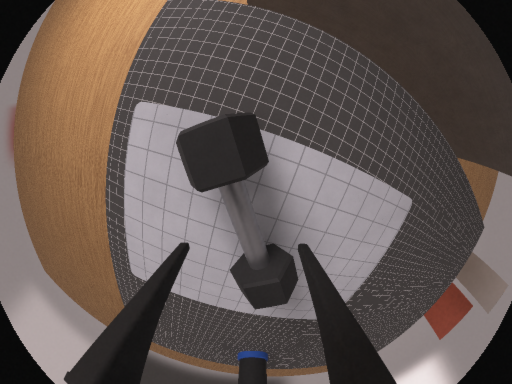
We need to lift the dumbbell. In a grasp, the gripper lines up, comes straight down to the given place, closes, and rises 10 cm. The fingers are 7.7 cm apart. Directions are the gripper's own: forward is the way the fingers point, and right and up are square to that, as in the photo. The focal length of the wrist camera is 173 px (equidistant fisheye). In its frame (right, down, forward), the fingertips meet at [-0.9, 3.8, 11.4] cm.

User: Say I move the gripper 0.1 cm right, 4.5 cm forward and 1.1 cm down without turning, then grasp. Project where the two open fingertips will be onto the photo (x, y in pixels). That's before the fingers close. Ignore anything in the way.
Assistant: [207, 228] and [288, 228]

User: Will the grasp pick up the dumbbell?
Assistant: No.

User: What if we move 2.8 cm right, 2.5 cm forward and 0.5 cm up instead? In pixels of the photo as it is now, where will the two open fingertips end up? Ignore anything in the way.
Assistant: [230, 224] and [323, 222]

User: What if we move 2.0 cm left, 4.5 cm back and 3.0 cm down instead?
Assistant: [154, 314] and [271, 328]

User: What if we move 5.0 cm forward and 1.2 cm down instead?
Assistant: [207, 226] and [286, 226]

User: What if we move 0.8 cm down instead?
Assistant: [191, 254] and [296, 255]

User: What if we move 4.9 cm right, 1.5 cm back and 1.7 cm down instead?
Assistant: [257, 280] and [359, 269]

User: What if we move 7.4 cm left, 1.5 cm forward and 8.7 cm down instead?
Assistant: [153, 290] and [214, 301]

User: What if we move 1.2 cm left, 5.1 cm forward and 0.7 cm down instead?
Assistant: [196, 220] and [274, 221]

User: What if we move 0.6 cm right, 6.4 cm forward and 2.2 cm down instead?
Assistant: [217, 228] and [289, 228]
